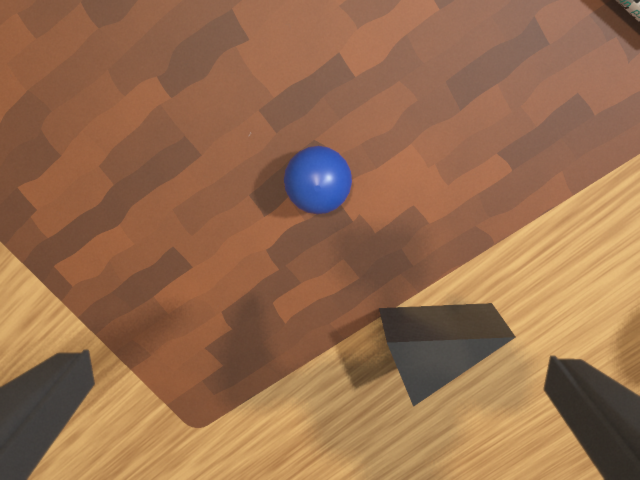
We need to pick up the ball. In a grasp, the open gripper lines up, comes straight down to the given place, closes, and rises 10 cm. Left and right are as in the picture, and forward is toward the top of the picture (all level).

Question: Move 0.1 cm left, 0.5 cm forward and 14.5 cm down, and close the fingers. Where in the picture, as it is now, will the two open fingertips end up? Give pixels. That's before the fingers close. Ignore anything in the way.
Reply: (218, 186) and (420, 188)

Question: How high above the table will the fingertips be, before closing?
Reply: 2.0 cm

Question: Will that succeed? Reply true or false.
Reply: true

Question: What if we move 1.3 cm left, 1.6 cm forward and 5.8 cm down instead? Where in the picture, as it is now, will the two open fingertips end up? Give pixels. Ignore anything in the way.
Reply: (123, 218) and (434, 222)

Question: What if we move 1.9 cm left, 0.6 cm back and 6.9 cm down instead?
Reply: (128, 266) and (407, 270)

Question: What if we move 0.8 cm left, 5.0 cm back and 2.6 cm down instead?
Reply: (128, 458) and (456, 462)

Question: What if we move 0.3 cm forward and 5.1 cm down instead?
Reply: (162, 266) and (478, 269)

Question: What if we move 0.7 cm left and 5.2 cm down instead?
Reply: (141, 272) and (453, 276)

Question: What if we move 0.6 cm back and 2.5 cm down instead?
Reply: (136, 330) and (503, 335)
